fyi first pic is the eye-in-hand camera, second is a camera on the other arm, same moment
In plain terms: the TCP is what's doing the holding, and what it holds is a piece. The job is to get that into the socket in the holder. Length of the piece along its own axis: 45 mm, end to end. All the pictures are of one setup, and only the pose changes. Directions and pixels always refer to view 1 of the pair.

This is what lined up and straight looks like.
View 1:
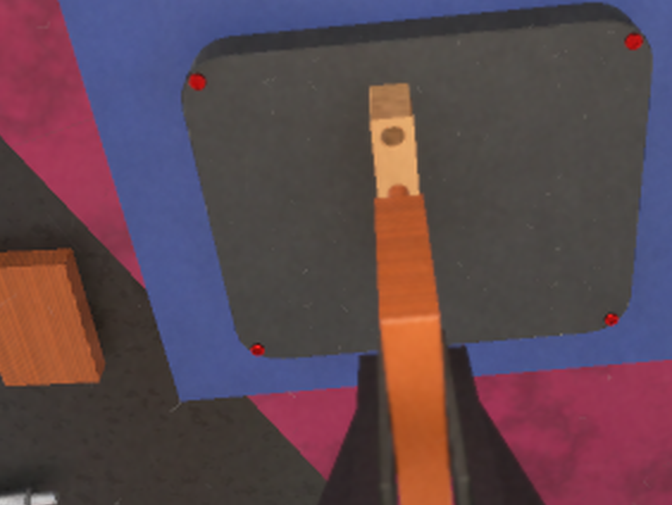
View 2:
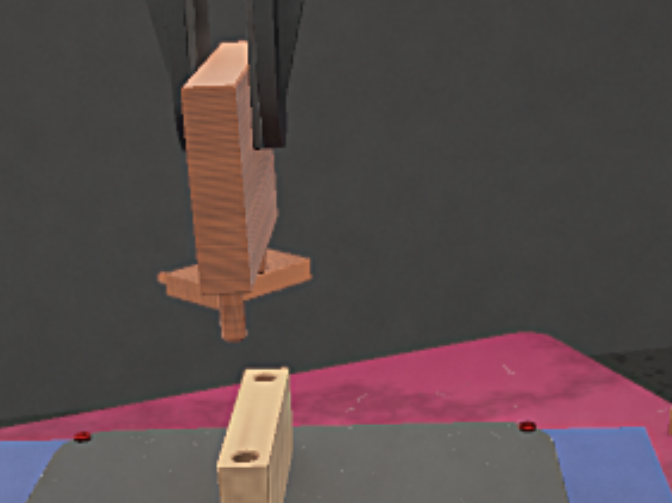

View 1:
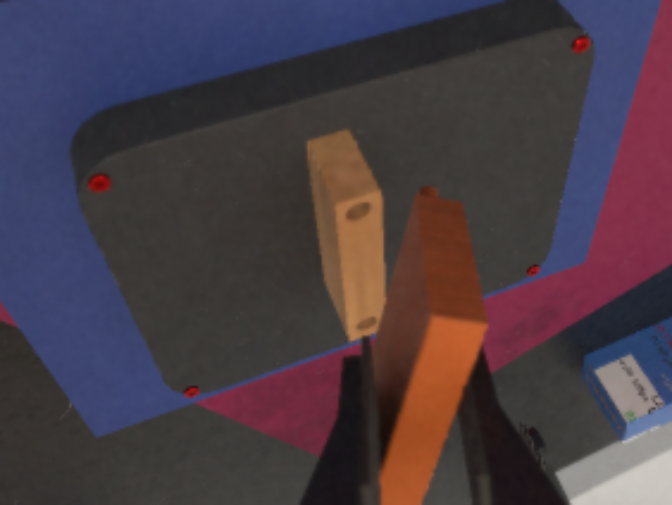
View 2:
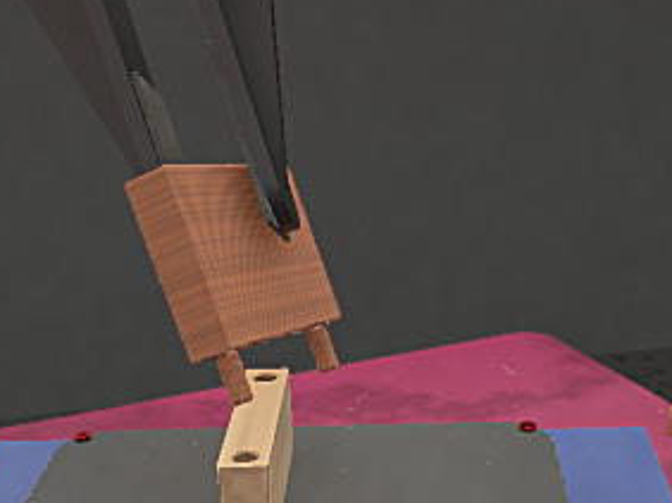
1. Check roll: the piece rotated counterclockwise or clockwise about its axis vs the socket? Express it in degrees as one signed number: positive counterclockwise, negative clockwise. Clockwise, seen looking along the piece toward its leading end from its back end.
-17
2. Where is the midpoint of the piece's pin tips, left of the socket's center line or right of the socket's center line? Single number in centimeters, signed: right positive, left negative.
0.75
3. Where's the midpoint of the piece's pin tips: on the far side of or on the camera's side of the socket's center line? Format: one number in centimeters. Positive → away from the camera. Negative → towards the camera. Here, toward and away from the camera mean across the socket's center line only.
-0.03
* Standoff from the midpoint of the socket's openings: 0.51 cm

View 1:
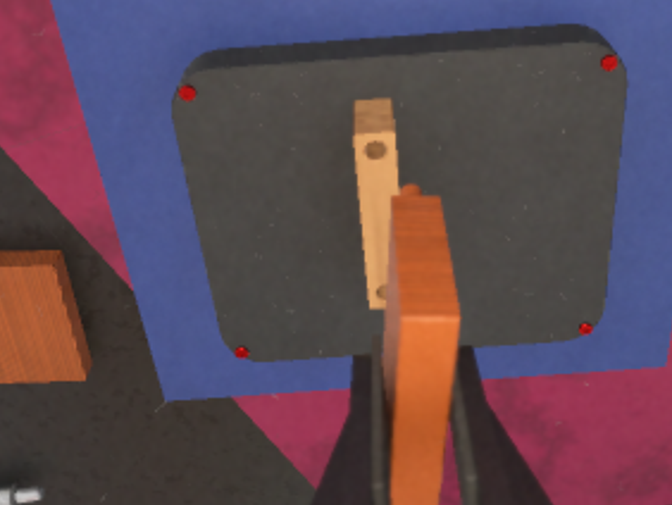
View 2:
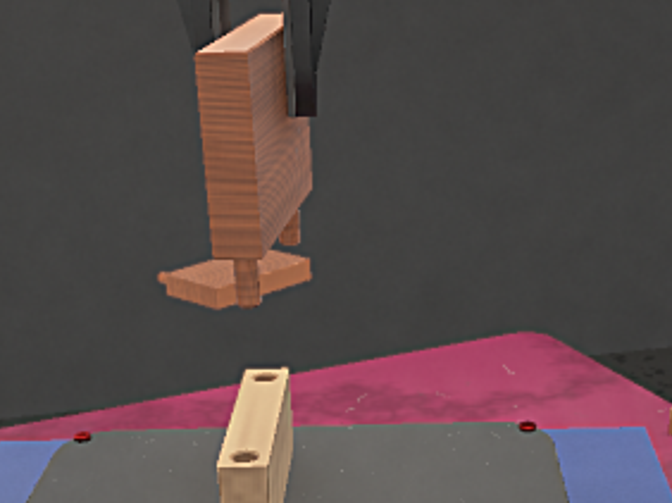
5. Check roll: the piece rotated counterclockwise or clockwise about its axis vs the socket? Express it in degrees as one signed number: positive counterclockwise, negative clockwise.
-6
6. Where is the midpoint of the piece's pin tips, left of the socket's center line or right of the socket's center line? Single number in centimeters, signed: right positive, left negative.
0.46
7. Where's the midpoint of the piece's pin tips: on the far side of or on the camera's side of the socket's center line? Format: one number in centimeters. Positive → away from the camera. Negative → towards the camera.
-0.57
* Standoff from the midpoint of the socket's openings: 2.77 cm

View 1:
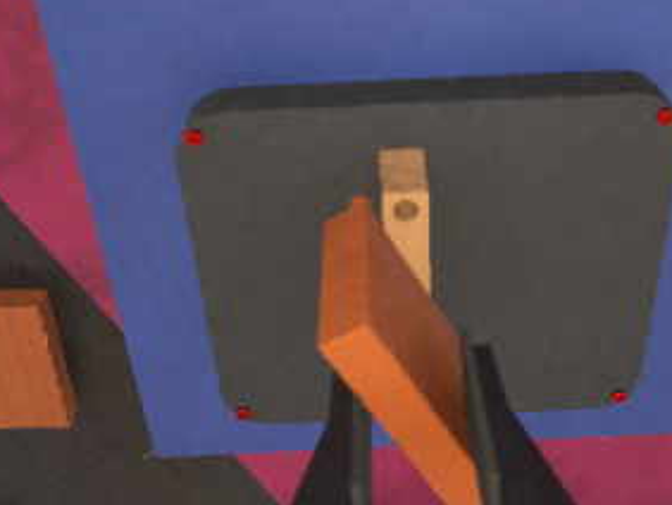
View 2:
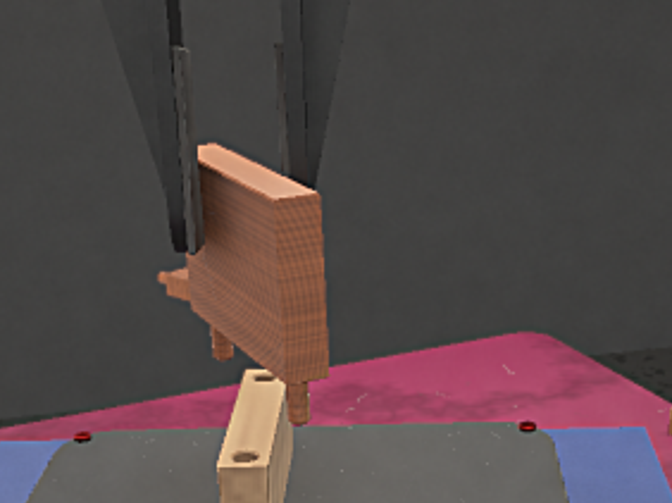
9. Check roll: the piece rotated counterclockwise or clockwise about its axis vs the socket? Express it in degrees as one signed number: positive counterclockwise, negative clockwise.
27
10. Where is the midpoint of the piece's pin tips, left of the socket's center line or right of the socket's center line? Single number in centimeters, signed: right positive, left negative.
0.07
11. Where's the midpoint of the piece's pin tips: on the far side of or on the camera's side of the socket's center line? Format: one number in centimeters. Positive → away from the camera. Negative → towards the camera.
-0.68
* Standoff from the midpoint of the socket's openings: 0.29 cm
